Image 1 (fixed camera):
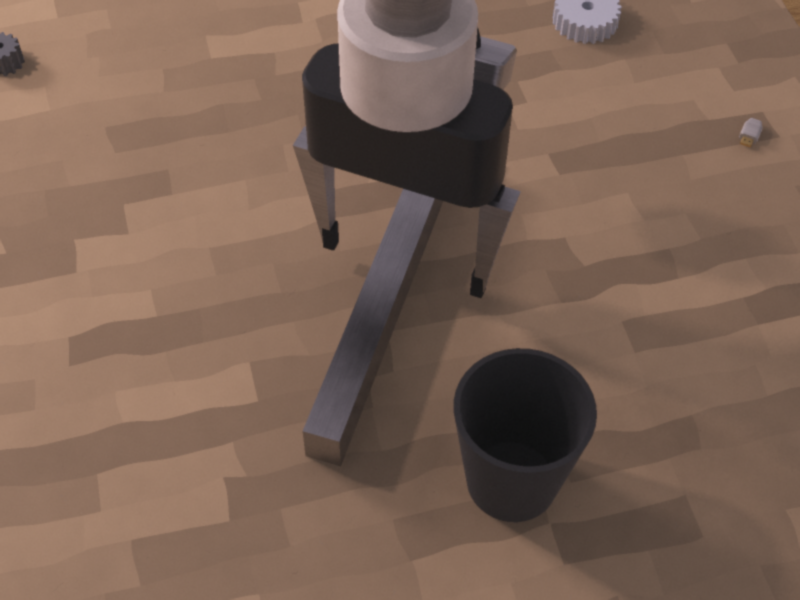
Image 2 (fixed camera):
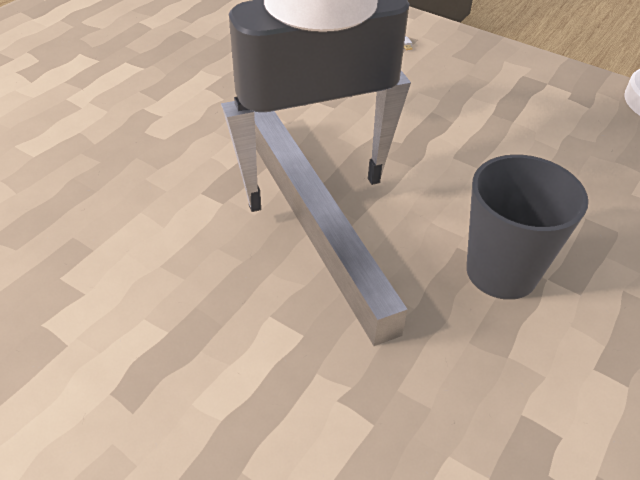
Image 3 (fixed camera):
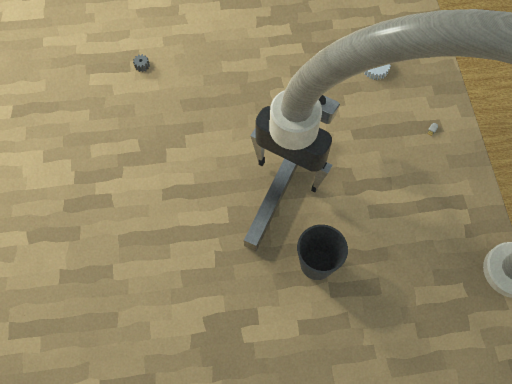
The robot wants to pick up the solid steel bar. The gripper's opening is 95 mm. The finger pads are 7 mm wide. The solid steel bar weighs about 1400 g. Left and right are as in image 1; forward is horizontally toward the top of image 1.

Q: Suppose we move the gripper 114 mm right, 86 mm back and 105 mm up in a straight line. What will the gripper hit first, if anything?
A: Nothing
